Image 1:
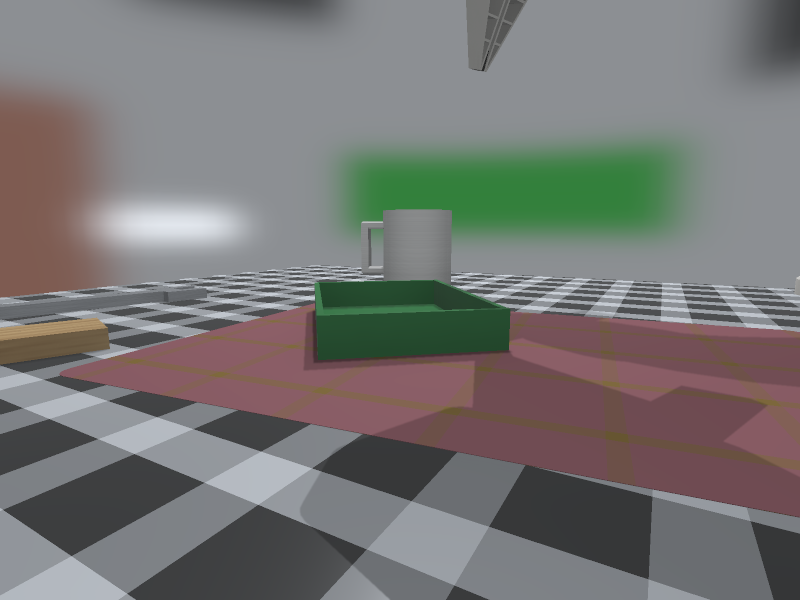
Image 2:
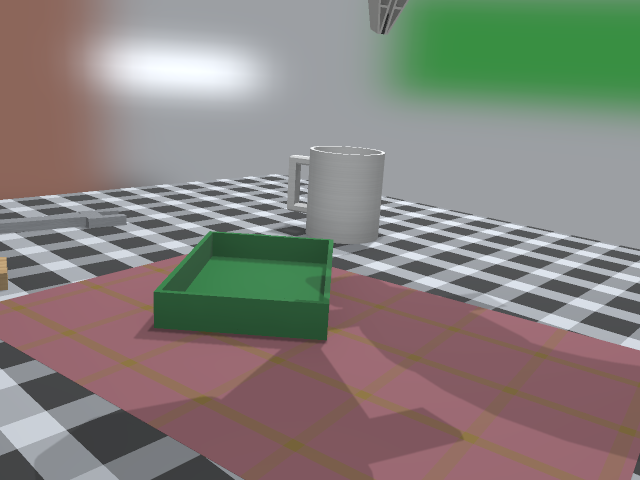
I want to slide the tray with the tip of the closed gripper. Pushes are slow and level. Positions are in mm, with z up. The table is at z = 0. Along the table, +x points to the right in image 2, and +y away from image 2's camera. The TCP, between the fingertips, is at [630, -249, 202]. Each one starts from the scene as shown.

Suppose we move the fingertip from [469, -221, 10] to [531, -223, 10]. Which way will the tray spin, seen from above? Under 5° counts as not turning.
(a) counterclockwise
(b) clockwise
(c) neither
b

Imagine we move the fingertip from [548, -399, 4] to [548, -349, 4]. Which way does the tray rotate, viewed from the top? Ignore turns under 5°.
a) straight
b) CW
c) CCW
a

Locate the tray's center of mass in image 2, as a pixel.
[258, 283]

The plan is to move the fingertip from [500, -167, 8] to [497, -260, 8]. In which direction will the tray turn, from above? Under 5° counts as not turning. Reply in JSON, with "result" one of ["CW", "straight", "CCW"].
{"result": "CCW"}

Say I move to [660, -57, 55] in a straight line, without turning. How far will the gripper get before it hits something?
About 178 mm

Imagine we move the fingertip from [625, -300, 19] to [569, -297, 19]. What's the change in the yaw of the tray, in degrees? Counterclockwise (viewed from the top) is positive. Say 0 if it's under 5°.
0

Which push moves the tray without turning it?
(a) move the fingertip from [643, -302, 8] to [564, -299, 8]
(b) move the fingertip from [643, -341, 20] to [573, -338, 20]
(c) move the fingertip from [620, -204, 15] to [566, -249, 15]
(a)

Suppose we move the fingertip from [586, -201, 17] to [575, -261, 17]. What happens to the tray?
It slides, and turns clockwise by about 10° (seen from above).

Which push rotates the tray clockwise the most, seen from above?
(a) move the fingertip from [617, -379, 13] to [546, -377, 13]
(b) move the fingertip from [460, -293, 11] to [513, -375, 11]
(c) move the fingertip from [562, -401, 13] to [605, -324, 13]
(a)

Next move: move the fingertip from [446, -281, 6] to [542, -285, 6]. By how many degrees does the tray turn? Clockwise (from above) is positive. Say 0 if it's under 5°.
7
